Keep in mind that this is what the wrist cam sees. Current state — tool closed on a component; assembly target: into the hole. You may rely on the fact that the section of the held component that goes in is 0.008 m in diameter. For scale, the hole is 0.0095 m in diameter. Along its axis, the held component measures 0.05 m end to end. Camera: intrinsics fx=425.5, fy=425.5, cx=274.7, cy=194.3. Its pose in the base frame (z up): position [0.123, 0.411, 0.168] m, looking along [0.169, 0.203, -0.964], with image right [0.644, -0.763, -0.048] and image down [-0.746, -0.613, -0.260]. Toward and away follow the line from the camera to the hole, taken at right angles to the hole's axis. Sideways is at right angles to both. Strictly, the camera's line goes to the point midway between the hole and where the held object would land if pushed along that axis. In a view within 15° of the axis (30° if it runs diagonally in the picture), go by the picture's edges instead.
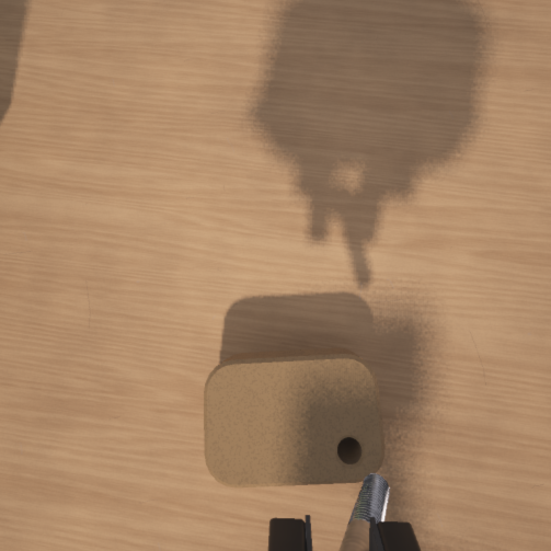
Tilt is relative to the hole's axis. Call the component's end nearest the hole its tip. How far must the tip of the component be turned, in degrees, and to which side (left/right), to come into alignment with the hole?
19 degrees, left

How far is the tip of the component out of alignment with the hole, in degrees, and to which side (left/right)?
19 degrees, right

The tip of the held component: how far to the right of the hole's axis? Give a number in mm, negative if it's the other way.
+4

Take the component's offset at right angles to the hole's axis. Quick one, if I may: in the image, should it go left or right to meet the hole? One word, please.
left

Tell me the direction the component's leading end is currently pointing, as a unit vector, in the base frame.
[0.27, -0.18, -0.95]

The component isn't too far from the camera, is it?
No, it isn't.

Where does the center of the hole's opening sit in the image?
(349, 451)

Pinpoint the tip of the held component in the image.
(376, 487)

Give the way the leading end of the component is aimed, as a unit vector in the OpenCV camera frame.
[0.36, 0.15, 0.92]

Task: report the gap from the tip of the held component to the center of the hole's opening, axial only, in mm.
41

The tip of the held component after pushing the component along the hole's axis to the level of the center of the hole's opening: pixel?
(357, 444)
